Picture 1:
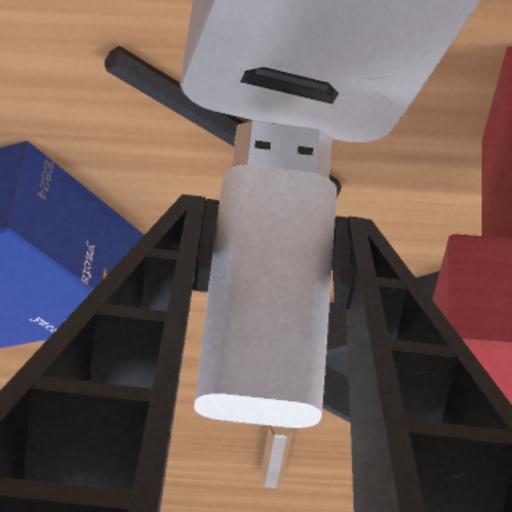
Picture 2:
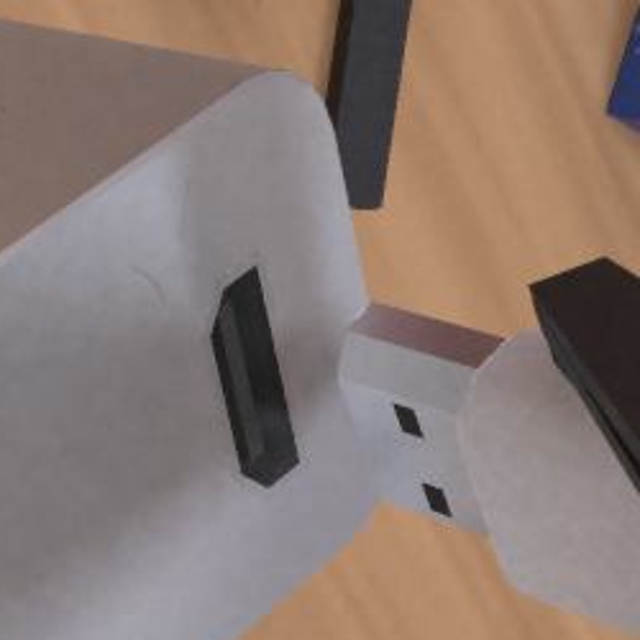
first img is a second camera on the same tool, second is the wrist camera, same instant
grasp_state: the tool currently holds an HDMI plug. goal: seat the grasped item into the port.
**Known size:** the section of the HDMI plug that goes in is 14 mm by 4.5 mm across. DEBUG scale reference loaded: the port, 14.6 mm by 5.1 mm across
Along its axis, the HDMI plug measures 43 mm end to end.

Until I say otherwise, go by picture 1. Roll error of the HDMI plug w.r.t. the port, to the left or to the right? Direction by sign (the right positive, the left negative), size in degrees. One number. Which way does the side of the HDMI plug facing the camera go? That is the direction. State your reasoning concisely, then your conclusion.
Across its tip, its midline runs from [237, 125] to [331, 138]
Matched to the port, that would run from [238, 121] to [329, 142]
So it's rolled about 10° to the left
Final answer: -10
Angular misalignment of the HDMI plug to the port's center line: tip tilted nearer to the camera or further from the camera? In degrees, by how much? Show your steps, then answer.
Tip at [284, 132]
30 mm back along its center line: [266, 316]
If it were straight, that would be at [266, 317]
The difference has a component of 1.0 px nearer to the camera
At about 3.2 px/mm, that's 1.0 / 3.2 = 0.3 mm
Its rear end leans asin(0.3 / 30) = 1° that way, so its tip points further from the camera
Final answer: 1° further
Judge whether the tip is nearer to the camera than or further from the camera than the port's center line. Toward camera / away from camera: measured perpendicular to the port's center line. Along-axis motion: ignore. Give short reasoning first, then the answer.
Picture 1: tip at [284, 132], port at [291, 83]
Picture 2: tip at [379, 413], port at [251, 385]
Let g be the gap along the axis, d the offset away from picture 1's camera, and s the offset to the right in picture 1
s ≈ -0.3 mm
In picture 1 it looks 7.1 mm out along the axis: 0.81 g + 0.58 d = 7.1
In picture 2 it looks -0.7 mm across the axis (down is positive): -0.82 d - 0.57 s = -0.7
Solving: g = 8.0 mm, d = 1.1 mm
Final answer: further
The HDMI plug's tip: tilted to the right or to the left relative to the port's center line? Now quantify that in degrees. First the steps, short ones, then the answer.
Tip at [284, 132]
30 mm back along its center line: [266, 316]
If it were straight, that would be at [266, 317]
The difference has a component of 0.6 px to the right
At about 7.48 px/mm, that's 0.6 / 7.48 = 0.1 mm
Its rear end leans asin(0.1 / 30) = 0° that way
Final answer: 0°
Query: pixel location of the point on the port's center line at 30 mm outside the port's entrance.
[274, 261]
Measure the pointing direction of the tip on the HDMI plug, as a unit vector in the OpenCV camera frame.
[0.05, -0.84, 0.54]
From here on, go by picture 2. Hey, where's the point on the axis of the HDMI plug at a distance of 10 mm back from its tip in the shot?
[539, 466]
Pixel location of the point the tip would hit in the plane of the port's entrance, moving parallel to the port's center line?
[263, 377]
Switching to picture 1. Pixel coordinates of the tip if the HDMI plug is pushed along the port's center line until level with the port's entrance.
[288, 87]
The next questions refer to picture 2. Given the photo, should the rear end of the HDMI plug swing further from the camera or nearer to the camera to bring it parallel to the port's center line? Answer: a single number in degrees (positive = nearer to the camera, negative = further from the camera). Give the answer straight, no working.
0
